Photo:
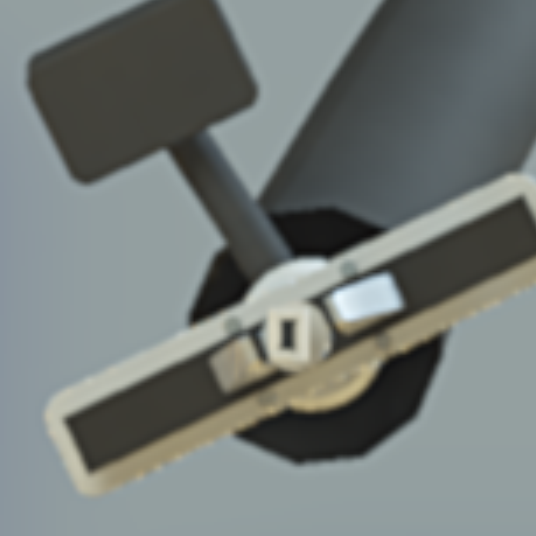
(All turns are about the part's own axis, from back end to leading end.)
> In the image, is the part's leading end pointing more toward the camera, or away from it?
toward
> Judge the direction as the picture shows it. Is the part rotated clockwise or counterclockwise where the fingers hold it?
clockwise
